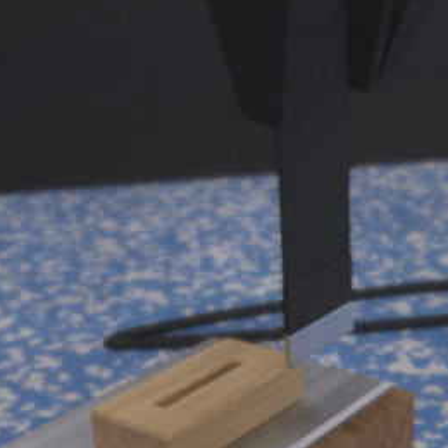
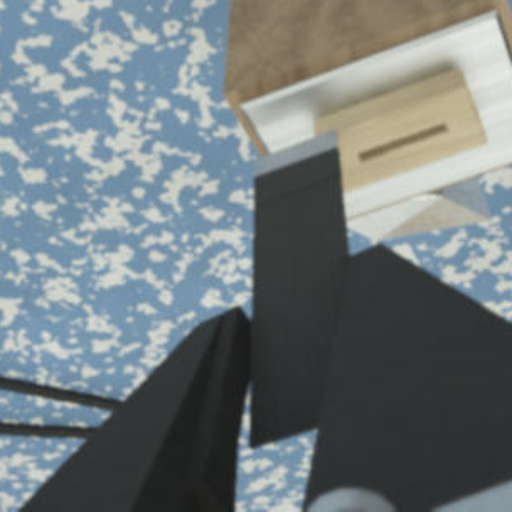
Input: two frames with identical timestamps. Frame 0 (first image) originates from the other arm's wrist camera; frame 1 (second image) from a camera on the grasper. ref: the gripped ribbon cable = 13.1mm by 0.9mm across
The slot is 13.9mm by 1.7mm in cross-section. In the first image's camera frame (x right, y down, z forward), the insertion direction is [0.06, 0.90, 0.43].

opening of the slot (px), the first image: [200, 381]
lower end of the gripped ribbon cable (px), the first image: [320, 347]
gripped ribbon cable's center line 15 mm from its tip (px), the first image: [316, 225]
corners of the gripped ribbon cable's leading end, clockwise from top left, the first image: [285, 366], [347, 328], [353, 330], [291, 368]
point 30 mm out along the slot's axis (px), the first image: [176, 110]
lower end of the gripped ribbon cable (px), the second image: [295, 146]
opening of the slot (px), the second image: [402, 143]
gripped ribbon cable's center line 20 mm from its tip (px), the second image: [299, 245]
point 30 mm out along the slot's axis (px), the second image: [433, 300]
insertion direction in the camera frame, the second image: [-0.09, -0.61, 0.79]
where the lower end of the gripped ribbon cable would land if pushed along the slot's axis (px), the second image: [295, 145]
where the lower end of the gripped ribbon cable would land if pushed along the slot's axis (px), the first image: [320, 349]

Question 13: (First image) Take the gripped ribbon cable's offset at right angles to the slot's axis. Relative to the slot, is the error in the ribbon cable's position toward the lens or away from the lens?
Away from the lens

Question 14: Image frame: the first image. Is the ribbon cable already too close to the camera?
No

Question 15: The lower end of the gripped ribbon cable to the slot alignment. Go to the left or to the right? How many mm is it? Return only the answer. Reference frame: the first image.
left, 14 mm

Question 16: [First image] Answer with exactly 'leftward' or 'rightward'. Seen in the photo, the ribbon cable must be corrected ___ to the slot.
leftward

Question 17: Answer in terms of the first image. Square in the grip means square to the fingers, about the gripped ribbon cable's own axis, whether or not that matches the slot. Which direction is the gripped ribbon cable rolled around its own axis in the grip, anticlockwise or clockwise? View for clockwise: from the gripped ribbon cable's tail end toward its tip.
clockwise

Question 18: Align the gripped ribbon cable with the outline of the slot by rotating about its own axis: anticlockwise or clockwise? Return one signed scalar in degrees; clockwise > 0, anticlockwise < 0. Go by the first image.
0.8

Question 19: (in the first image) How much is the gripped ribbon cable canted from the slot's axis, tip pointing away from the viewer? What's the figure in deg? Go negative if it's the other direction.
0.0
